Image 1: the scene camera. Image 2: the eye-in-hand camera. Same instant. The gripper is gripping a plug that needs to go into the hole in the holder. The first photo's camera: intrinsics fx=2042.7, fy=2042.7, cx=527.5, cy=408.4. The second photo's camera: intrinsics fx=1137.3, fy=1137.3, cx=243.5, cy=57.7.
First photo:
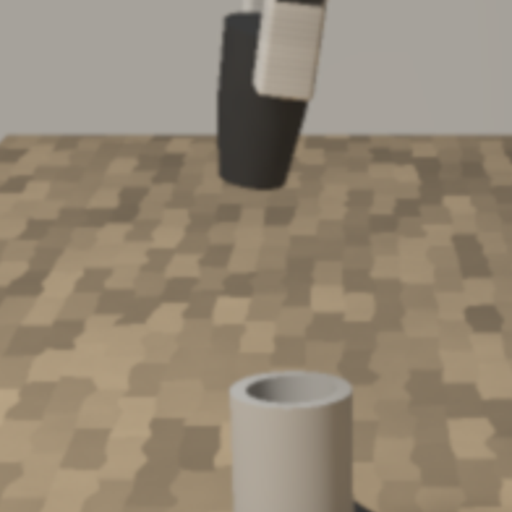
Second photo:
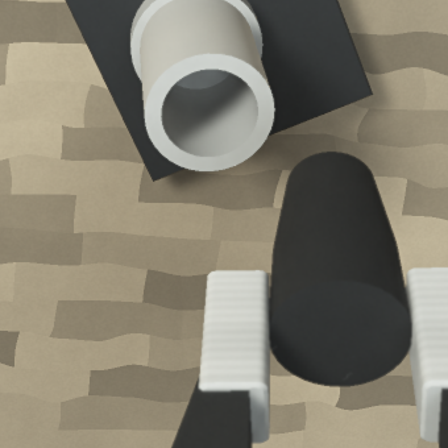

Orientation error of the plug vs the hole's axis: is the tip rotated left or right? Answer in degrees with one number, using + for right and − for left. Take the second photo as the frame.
9.6

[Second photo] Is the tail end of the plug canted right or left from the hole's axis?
Left

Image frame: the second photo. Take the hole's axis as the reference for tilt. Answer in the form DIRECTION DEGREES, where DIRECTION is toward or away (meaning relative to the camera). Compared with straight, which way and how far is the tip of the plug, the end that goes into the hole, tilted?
toward 6.1

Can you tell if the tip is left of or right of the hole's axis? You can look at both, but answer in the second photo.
Right

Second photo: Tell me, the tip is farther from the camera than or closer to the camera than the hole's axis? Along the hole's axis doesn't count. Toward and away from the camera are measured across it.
Closer

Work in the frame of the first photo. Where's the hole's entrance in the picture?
(291, 389)

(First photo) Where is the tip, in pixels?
(252, 178)

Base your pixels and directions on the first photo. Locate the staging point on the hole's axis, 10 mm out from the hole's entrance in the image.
(290, 344)

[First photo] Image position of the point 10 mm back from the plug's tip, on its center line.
(257, 134)

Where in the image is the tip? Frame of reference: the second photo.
(330, 187)

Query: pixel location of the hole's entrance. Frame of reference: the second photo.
(209, 113)

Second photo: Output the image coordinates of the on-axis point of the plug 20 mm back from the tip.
(336, 268)

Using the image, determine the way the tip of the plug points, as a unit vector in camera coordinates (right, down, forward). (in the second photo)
[0.03, -0.52, 0.86]

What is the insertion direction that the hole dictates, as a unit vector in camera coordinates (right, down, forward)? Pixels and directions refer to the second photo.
[-0.11, -0.39, 0.92]

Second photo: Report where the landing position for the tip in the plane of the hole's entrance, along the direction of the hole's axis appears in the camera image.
(292, 82)

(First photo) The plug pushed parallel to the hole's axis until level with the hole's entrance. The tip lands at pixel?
(257, 368)
